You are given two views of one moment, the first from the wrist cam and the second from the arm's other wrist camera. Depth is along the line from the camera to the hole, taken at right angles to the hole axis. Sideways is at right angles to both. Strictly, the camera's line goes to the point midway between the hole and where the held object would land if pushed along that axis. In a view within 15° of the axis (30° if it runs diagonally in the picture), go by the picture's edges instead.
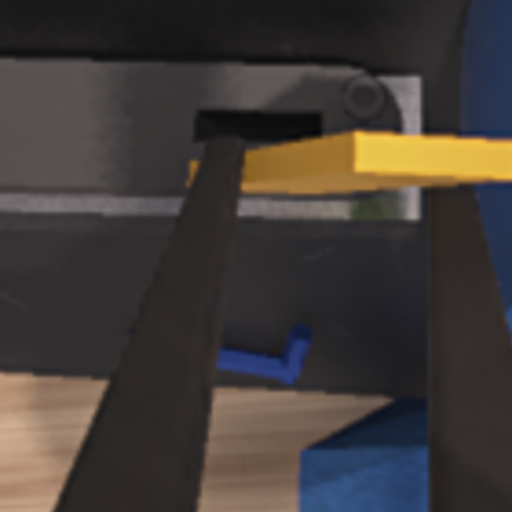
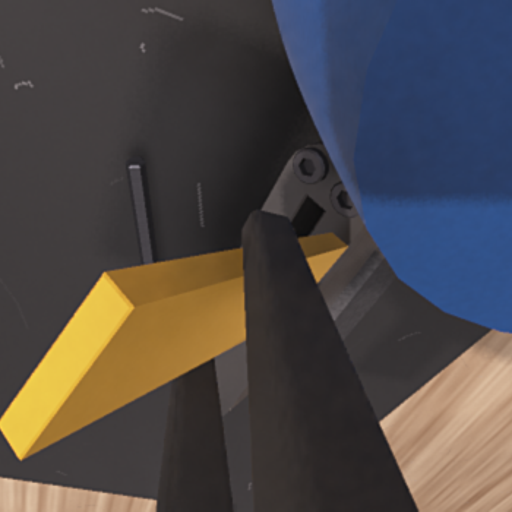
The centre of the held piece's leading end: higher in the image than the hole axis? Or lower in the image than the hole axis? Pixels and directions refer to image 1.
Lower
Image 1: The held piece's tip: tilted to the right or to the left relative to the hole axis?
Left
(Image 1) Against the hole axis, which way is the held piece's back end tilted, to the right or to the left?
Right
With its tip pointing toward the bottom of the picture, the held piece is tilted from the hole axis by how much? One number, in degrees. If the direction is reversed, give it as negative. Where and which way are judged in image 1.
-1
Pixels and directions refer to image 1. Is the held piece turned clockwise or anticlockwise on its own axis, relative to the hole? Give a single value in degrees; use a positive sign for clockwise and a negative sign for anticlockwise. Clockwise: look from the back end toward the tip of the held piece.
0
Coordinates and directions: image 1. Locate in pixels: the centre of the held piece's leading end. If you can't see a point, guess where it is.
[250, 178]
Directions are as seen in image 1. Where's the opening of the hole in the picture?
[257, 125]
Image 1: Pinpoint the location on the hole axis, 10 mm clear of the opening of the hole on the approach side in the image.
[249, 117]
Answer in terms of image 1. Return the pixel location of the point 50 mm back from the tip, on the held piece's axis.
[400, 160]
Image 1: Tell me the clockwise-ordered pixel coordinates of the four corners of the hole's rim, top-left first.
[194, 108], [321, 111], [320, 142], [193, 139]
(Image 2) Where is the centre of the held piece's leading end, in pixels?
[310, 275]
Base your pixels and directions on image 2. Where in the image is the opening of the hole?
[294, 236]
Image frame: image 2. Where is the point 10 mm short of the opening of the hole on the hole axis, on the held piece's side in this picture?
[261, 256]
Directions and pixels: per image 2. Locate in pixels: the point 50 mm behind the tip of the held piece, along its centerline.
[134, 341]
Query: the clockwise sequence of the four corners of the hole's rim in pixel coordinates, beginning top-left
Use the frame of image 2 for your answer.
[306, 195], [324, 211], [283, 274], [267, 259]
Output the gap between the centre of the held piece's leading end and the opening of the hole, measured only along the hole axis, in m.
0.0047 m
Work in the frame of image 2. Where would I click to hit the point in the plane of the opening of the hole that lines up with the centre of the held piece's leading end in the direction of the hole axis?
[324, 265]
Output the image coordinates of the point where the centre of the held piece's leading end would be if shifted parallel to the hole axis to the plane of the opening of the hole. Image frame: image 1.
[254, 180]
